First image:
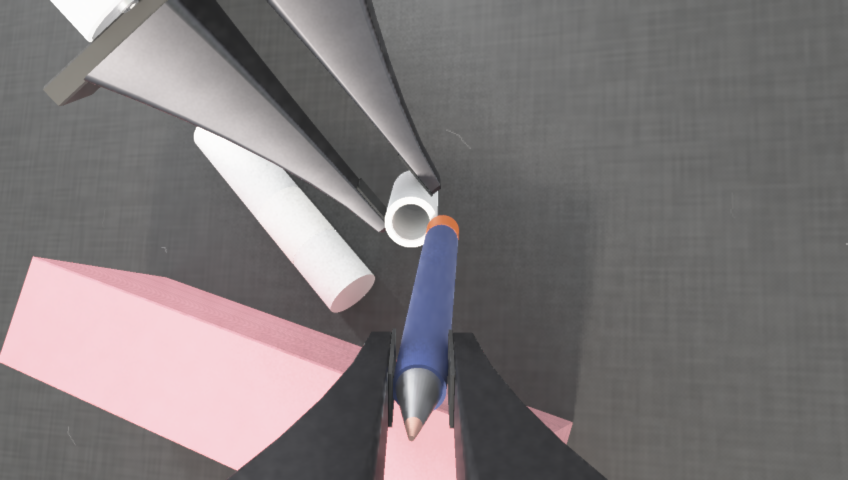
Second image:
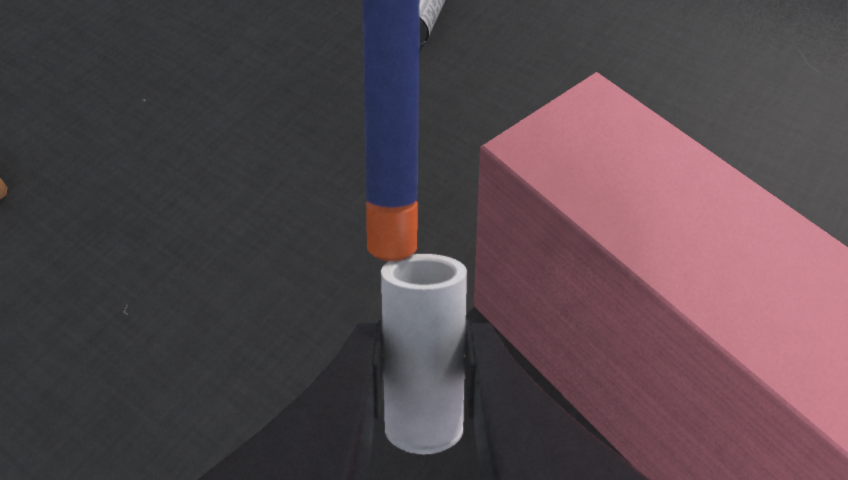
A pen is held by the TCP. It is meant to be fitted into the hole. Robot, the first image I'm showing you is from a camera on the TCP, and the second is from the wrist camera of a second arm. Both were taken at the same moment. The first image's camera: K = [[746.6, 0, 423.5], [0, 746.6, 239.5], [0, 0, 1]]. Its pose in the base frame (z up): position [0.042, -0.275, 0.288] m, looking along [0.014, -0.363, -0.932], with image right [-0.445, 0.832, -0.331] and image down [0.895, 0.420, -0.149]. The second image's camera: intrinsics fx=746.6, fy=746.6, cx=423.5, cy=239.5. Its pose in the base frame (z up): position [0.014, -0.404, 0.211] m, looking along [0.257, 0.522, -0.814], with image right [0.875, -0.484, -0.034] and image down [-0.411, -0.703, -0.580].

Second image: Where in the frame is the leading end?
[392, 252]
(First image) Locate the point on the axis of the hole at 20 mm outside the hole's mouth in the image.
[407, 248]
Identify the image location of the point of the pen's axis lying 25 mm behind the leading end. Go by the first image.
[438, 261]
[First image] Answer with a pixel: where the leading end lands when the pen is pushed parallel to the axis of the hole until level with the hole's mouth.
[442, 229]
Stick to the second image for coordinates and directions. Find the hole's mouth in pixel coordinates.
[424, 270]
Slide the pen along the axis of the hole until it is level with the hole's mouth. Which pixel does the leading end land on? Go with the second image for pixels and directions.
[392, 254]
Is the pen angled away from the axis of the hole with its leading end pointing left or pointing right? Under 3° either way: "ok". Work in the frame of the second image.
ok
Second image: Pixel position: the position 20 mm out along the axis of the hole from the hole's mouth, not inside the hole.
[424, 144]
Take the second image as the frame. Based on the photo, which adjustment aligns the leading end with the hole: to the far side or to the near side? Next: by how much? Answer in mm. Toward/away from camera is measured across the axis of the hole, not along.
7 mm to the near side
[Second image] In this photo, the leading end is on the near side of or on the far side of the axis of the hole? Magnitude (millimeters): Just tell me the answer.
7 mm to the far side
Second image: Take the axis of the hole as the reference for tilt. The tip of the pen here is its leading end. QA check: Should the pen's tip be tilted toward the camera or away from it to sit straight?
The tip should be tilted 2.8° toward the camera.
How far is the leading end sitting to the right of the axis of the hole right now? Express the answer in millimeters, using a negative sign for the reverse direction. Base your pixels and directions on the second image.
-5
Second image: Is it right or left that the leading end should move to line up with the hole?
Right
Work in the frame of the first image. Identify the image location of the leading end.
[442, 229]
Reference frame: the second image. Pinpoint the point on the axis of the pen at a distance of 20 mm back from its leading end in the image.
[391, 133]
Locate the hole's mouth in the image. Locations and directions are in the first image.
[411, 222]
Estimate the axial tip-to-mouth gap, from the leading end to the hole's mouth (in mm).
0
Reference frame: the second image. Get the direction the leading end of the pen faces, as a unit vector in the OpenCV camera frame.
[-0.01, 0.91, 0.42]
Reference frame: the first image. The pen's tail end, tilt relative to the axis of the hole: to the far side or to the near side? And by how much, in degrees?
1.5° to the near side
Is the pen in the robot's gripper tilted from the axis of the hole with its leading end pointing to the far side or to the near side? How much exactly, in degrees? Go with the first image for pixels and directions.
1.5° to the far side
